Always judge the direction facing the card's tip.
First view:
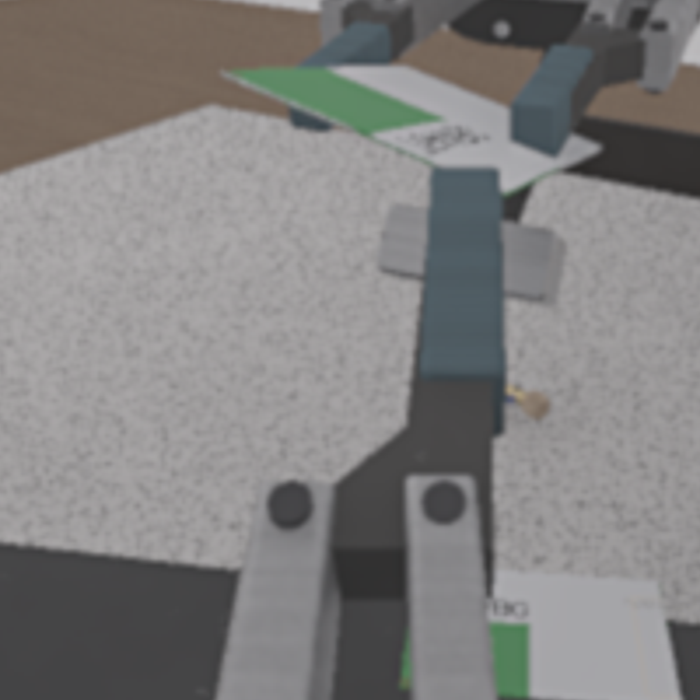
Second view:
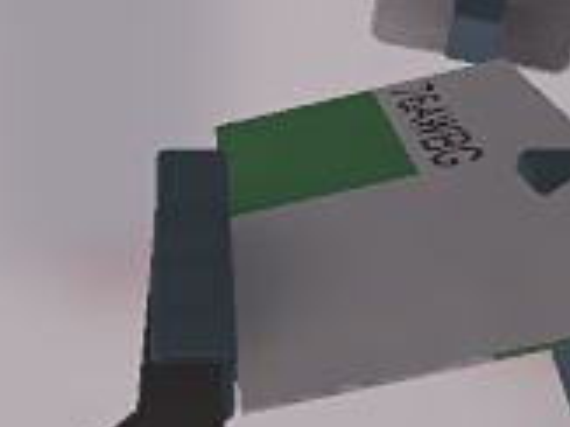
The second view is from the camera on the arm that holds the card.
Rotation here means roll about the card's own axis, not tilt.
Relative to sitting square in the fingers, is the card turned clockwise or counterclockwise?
Clockwise
